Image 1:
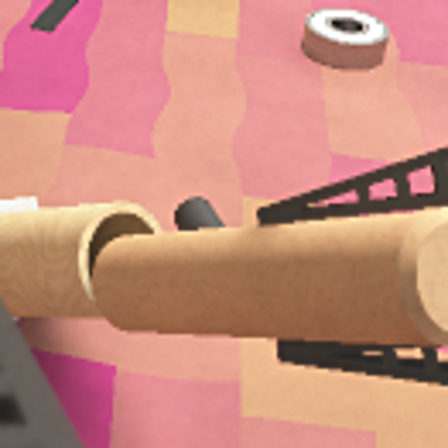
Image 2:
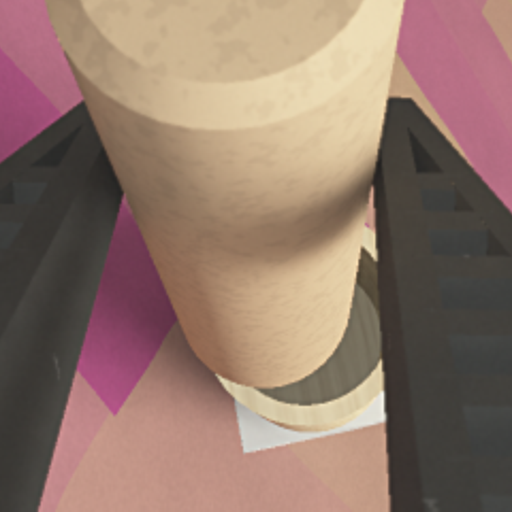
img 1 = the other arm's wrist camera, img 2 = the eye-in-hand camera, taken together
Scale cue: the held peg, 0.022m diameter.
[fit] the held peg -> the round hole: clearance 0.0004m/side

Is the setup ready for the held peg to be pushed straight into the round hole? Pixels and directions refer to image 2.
Not yet. Tilt the held peg's back end 5 deg toward the bottom of the picture, pivoting on its tip. Move the held peg 5.2 mm to the right and 1.3 mm toward the bottom of the picture. Then push it straight in.
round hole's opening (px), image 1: (125, 260)
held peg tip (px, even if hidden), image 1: (127, 283)
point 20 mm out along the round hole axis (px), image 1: (182, 258)
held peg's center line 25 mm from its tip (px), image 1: (190, 282)
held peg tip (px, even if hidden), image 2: (265, 301)
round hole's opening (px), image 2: (305, 312)
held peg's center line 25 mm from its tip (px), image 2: (259, 252)
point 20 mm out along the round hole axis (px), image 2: (302, 293)
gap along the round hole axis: 1.0 mm
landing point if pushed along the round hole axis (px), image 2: (265, 302)
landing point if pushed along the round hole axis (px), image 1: (124, 283)
